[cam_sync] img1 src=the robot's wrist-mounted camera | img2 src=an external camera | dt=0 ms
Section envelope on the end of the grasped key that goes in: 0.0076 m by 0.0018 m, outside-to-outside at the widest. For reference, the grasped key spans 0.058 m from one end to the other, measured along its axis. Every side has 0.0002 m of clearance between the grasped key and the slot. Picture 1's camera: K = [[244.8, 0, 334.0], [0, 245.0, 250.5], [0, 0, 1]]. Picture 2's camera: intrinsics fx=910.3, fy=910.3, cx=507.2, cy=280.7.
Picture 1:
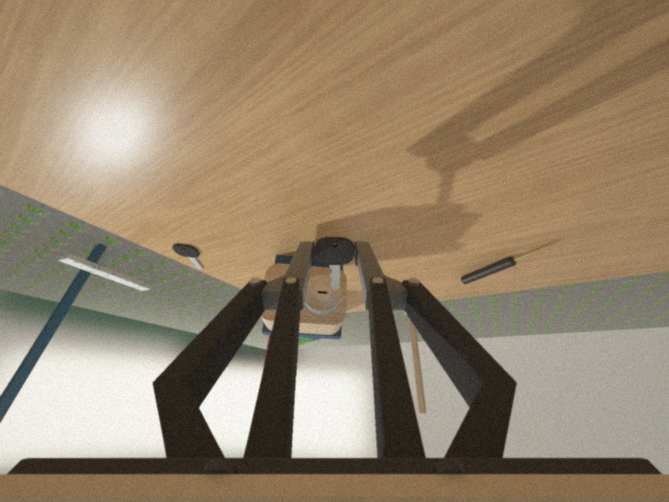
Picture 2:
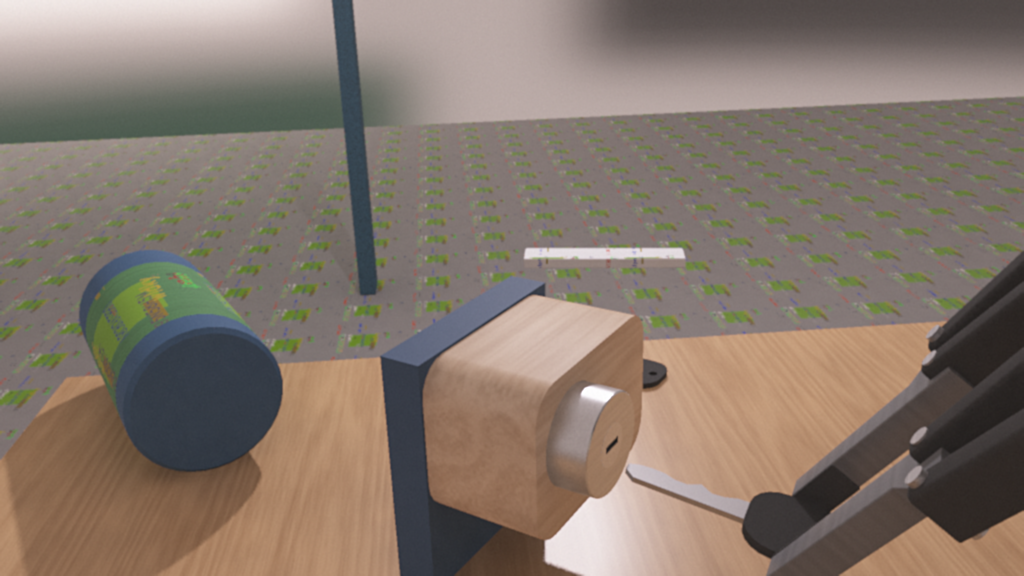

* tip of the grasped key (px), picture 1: [334, 289]
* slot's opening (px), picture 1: [322, 292]
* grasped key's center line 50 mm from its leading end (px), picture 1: [334, 247]
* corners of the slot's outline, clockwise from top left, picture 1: [317, 290], [327, 291], [327, 294], [317, 293]
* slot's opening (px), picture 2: [611, 444]
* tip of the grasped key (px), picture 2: [626, 468]
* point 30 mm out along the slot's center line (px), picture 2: [712, 473]
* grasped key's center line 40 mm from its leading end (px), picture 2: [771, 522]
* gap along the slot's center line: 8.8 mm
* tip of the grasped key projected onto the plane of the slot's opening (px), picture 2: [597, 459]
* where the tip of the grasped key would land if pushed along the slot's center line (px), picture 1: [333, 293]

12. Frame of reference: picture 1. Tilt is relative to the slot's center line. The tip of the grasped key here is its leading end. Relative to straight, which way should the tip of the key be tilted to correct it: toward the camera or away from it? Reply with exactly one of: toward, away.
away

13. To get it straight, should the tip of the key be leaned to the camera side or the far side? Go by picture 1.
Lean it 8° to the far side.

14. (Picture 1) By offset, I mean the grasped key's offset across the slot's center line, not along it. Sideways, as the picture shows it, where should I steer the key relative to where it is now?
Further left

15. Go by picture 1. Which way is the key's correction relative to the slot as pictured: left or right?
Left

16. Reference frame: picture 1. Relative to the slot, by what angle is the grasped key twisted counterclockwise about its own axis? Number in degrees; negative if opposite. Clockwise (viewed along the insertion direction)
1

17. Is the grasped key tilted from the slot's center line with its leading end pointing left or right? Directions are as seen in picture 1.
right

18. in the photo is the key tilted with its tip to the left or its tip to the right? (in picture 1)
right

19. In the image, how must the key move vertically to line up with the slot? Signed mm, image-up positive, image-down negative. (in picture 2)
+5.0 mm

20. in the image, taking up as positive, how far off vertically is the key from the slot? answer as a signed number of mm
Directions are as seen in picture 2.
-5.0 mm
